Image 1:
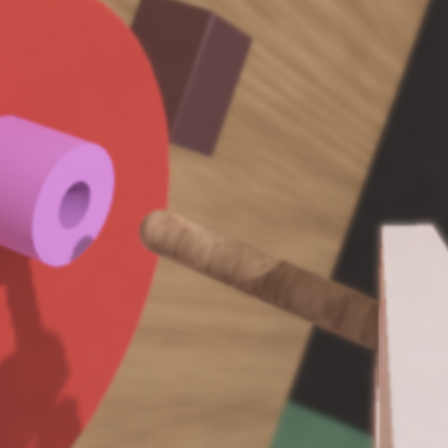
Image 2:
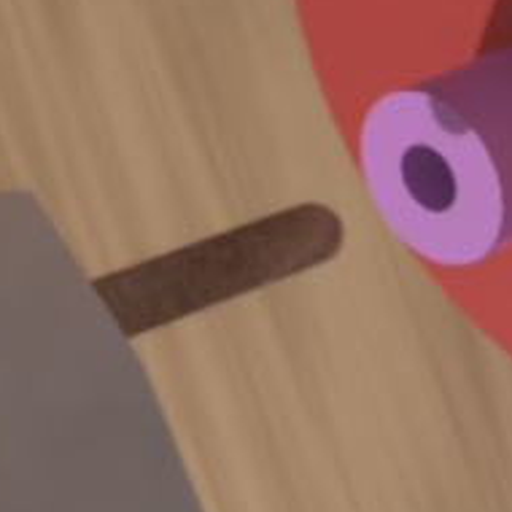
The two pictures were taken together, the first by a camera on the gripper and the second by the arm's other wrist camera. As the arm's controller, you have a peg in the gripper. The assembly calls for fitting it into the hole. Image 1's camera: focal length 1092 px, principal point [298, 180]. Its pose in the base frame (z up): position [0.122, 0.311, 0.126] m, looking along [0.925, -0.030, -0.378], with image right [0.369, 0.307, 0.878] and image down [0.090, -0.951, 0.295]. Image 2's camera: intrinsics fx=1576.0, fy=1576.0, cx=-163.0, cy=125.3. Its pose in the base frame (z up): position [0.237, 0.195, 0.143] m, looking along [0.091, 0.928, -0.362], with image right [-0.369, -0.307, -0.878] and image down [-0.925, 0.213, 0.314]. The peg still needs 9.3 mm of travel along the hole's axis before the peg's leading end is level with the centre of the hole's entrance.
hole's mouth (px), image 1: [74, 205]
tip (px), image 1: [143, 224]
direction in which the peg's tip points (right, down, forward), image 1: [-0.88, -0.35, 0.33]
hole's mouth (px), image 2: [428, 178]
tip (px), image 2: [334, 225]
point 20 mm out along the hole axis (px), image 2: [227, 266]
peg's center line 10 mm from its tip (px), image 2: [233, 263]
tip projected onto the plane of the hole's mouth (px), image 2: [424, 185]
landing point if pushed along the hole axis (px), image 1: [74, 198]

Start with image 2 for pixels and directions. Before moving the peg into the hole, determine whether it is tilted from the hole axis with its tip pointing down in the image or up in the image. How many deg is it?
down, 3 degrees

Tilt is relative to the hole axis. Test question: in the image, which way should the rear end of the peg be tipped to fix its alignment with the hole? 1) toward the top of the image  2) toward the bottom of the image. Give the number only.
2

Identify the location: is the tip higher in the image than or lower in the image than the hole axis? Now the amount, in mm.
lower, 0.4 mm

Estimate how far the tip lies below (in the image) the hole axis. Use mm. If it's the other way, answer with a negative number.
+0.4

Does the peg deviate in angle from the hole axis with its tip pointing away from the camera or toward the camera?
away

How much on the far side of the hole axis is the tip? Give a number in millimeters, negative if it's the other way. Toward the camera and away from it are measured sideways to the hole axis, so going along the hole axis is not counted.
+0.8

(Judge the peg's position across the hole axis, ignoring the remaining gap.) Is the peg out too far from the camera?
Yes

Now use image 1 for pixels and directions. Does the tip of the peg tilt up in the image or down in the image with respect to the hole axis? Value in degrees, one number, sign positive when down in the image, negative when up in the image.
-3

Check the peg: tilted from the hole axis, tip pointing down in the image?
no
